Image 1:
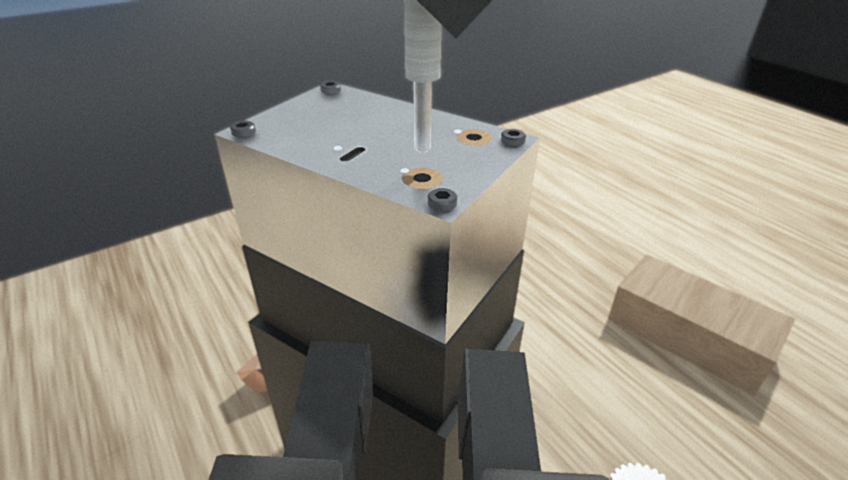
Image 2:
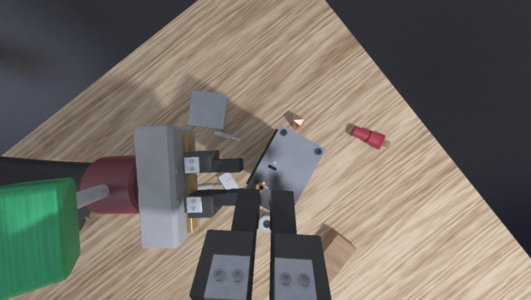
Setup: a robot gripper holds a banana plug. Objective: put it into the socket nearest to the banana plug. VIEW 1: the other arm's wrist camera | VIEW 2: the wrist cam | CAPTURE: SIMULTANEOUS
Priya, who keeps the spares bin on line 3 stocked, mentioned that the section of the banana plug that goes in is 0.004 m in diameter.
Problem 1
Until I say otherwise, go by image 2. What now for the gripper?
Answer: Move the banana plug 4.5 mm left. Then push it straight in.
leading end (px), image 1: (422, 150)
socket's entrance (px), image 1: (422, 177)
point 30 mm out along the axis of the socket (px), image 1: (422, 50)
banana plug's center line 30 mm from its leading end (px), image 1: (423, 18)
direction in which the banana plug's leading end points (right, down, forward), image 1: [0.00, 0.79, 0.61]
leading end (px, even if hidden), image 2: (265, 188)
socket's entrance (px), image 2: (261, 187)
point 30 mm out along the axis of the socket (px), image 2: (259, 195)
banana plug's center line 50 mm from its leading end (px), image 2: (265, 204)
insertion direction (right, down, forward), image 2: [0.01, 0.00, 1.00]
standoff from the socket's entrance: 5.0 mm
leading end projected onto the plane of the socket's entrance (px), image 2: (266, 187)
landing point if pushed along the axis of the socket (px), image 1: (422, 168)
